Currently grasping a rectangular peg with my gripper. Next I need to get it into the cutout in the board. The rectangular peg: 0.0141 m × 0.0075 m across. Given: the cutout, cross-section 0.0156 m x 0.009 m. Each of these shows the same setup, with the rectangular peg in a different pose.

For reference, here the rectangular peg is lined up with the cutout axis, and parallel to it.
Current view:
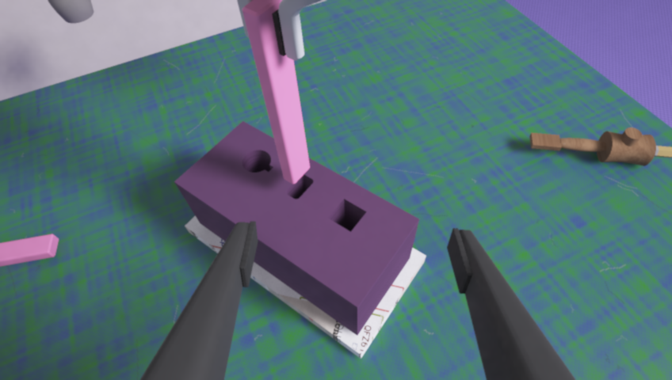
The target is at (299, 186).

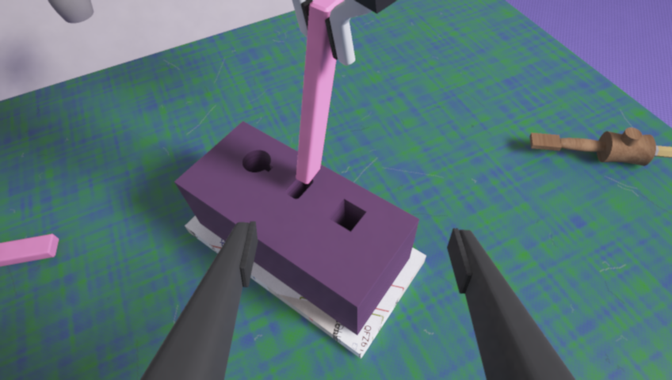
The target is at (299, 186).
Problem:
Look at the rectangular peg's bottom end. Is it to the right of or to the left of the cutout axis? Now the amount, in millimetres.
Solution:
Right, 5.5 mm

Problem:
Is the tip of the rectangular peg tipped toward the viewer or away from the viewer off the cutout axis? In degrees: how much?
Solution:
Toward, 1°

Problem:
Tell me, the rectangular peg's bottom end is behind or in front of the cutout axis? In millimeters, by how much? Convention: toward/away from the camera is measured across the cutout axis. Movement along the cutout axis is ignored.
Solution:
Behind, 0.1 mm

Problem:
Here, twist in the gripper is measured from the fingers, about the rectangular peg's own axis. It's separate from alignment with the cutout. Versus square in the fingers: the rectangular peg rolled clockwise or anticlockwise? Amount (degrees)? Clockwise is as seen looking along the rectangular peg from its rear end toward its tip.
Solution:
Anticlockwise, 24°

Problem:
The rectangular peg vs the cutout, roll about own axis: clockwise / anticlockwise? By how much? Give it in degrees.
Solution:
Anticlockwise, 8°

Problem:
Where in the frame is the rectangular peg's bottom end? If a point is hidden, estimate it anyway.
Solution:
(308, 173)

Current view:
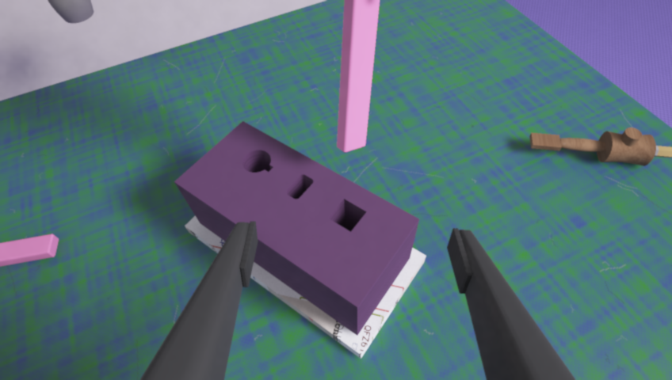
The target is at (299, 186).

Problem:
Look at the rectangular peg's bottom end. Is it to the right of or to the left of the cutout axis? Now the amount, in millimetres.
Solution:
Right, 28.9 mm

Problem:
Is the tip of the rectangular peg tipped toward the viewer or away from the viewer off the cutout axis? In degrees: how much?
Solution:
Toward, 19°

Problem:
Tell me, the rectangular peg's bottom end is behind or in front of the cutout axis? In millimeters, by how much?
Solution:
Behind, 6.7 mm

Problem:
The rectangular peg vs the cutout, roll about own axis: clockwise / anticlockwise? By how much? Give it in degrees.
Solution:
Clockwise, 19°

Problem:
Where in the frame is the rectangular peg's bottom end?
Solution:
(351, 147)

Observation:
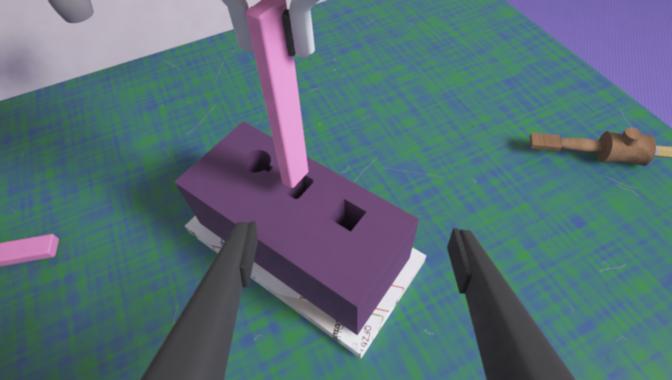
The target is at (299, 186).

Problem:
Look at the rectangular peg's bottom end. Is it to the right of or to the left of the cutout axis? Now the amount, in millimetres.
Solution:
Left, 1.2 mm

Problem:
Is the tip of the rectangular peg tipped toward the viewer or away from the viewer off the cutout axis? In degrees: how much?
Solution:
Toward, 1°

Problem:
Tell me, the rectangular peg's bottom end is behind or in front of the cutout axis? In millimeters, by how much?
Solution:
In front, 1.1 mm

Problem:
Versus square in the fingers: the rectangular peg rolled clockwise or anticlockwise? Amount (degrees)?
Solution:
Clockwise, 24°

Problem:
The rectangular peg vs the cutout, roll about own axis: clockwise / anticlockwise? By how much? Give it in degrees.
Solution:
Anticlockwise, 1°

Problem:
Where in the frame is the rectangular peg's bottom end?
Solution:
(295, 177)

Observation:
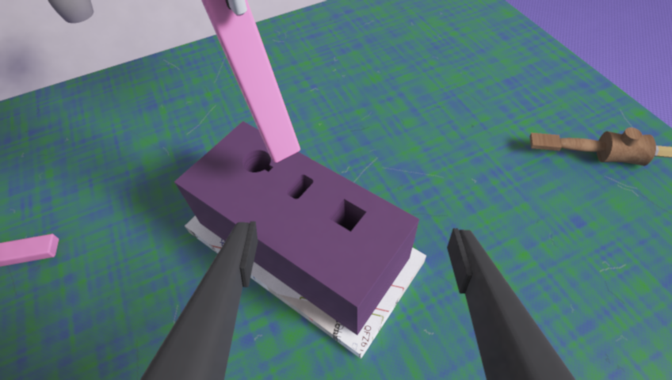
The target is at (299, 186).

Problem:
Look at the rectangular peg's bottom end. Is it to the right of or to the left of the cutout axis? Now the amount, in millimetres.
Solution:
Left, 3.6 mm

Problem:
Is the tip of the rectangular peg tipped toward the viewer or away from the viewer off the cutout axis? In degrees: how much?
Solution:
Toward, 7°

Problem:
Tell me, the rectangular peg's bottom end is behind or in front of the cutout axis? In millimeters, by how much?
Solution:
In front, 0.1 mm

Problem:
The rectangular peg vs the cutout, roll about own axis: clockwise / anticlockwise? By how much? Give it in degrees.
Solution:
Clockwise, 25°

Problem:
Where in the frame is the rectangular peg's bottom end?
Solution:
(285, 153)

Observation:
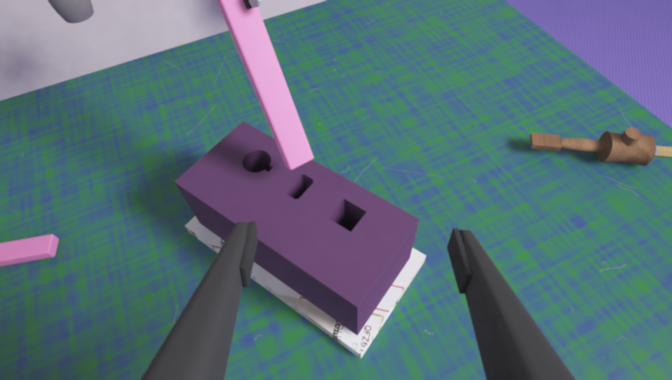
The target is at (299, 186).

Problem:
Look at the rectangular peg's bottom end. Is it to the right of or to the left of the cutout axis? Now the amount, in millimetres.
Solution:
Right, 2.6 mm

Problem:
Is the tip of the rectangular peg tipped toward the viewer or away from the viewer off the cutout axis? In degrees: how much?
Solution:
Toward, 25°

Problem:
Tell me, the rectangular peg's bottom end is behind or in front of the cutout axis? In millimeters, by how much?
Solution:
Behind, 2.0 mm

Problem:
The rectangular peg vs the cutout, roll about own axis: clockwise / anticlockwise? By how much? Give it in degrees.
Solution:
Clockwise, 23°

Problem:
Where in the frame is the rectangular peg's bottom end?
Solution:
(300, 162)

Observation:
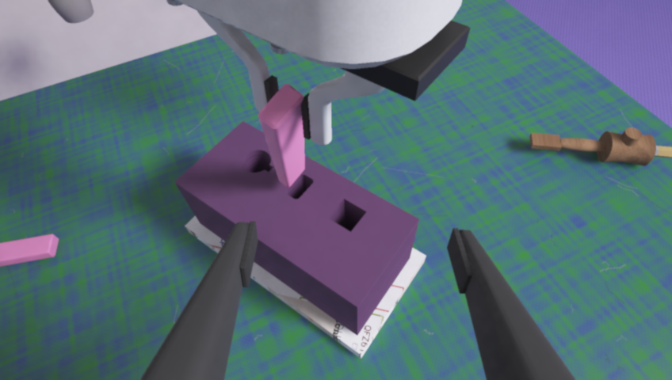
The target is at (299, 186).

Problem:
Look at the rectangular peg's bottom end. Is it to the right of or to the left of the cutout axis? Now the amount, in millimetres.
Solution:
Left, 2.7 mm

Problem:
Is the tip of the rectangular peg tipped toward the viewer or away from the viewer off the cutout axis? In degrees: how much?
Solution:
Away, 25°

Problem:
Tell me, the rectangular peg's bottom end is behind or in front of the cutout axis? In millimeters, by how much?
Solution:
Behind, 1.9 mm

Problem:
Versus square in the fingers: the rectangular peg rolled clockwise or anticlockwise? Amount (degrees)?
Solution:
Clockwise, 5°

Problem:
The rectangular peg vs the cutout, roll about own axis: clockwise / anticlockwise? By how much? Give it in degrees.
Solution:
Clockwise, 2°

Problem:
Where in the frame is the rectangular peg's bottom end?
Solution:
(291, 173)

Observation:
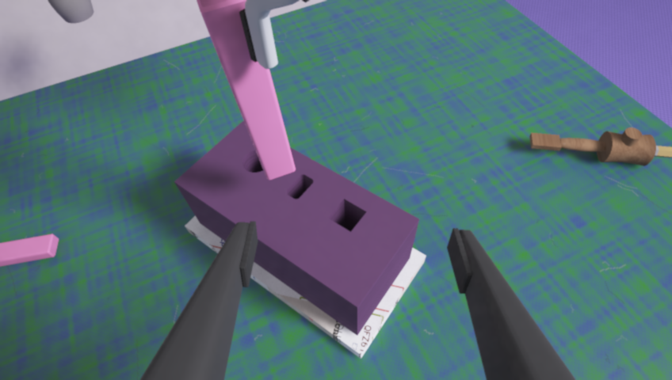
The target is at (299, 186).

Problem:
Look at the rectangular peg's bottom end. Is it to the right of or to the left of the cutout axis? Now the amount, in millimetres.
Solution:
Left, 7.9 mm

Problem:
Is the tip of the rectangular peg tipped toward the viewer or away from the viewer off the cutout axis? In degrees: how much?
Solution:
Away, 7°

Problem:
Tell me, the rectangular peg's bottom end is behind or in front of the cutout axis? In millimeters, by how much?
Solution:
In front, 7.9 mm

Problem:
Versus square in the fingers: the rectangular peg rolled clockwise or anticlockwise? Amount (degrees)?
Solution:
Clockwise, 23°

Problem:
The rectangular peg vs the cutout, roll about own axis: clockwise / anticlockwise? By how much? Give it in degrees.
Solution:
Clockwise, 33°

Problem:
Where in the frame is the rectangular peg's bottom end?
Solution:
(279, 170)
